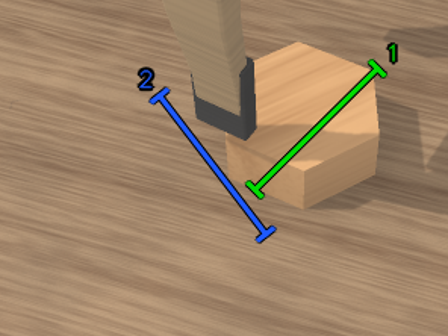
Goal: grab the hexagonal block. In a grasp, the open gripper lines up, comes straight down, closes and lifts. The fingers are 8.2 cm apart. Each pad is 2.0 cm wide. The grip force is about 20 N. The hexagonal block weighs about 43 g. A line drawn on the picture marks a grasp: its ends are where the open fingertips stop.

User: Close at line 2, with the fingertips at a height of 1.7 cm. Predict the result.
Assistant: It slips out as the fingers close.
